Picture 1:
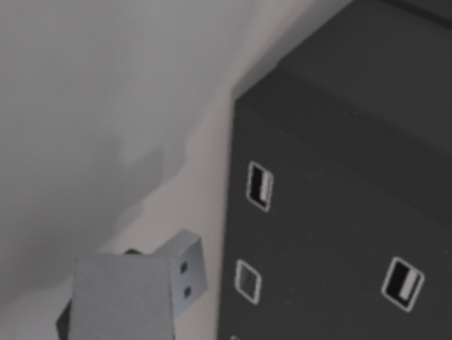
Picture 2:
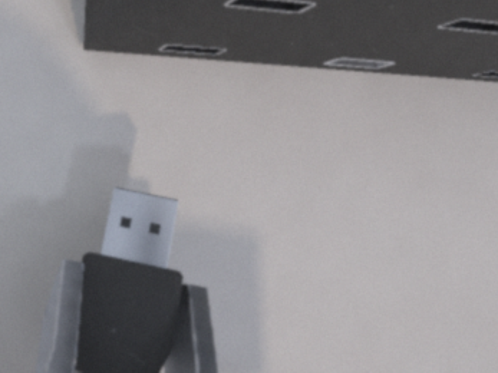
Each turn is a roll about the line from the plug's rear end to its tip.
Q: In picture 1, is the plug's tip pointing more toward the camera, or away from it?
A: Away
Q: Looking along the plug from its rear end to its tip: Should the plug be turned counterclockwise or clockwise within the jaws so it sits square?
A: Clockwise
